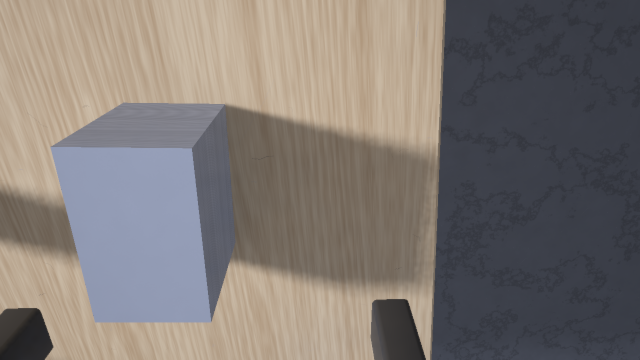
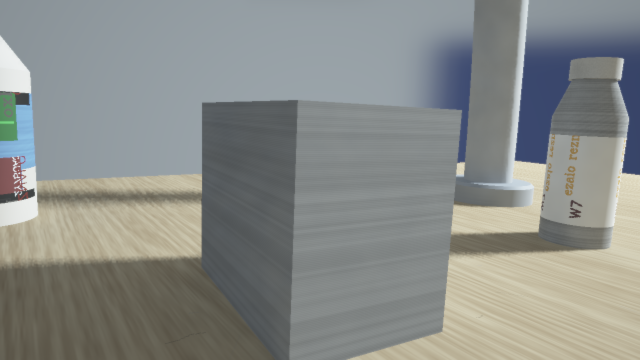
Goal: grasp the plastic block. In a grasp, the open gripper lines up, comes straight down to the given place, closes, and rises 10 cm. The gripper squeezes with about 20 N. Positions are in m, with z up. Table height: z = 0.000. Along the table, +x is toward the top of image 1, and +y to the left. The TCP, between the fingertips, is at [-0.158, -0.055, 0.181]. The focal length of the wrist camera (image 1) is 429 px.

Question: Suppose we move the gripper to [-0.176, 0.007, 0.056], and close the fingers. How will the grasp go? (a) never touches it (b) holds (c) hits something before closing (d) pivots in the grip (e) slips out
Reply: b
